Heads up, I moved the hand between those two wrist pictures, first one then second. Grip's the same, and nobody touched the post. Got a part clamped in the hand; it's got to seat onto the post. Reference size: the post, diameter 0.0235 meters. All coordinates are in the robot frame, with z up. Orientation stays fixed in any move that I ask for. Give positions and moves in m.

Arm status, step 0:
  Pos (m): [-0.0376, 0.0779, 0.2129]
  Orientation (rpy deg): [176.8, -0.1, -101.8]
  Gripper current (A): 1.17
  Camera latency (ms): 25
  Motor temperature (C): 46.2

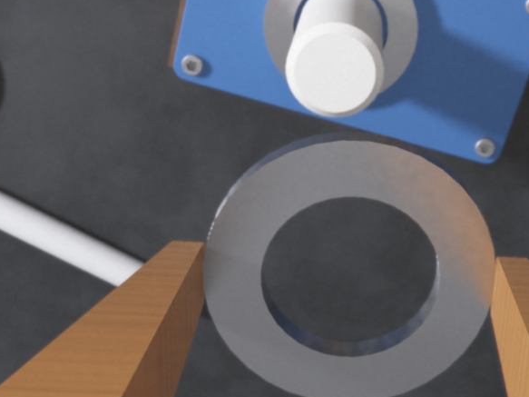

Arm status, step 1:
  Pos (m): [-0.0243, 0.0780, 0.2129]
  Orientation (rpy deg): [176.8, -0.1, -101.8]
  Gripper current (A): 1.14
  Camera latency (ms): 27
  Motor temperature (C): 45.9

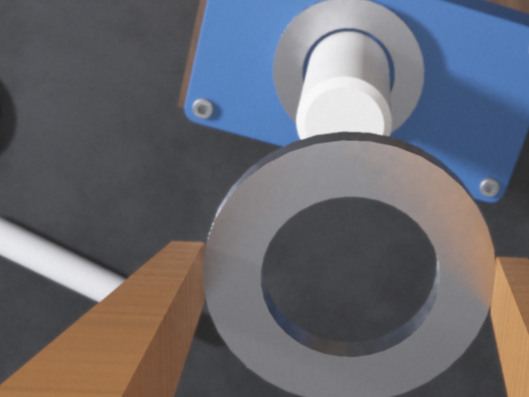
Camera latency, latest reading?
27 ms

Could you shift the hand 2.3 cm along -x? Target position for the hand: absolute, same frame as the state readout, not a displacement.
[-0.0473, 0.0780, 0.2129]
